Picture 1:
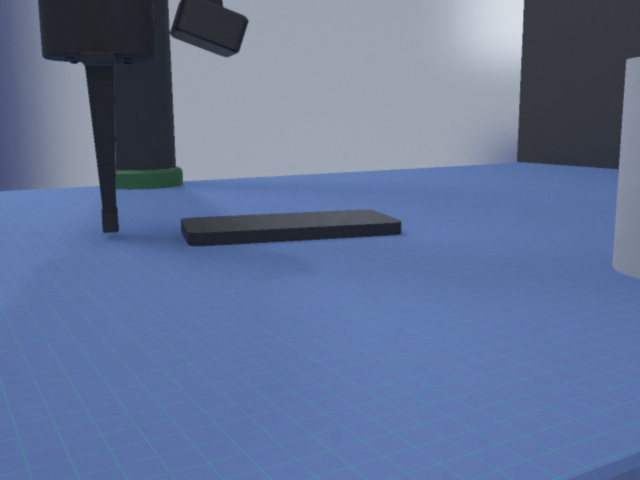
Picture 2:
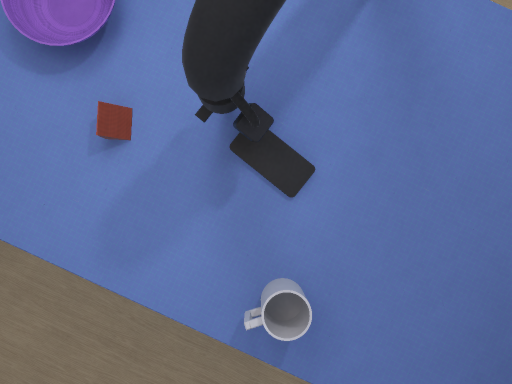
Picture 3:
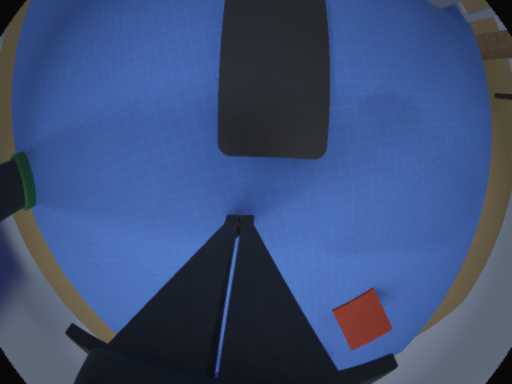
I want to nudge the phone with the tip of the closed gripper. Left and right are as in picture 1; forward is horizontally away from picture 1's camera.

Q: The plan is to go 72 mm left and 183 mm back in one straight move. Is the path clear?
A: No
